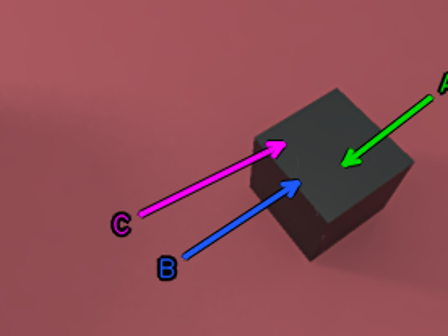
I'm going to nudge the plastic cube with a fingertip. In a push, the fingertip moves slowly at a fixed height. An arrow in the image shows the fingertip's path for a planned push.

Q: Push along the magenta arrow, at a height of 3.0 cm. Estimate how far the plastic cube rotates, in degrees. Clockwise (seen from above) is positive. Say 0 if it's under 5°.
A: 22
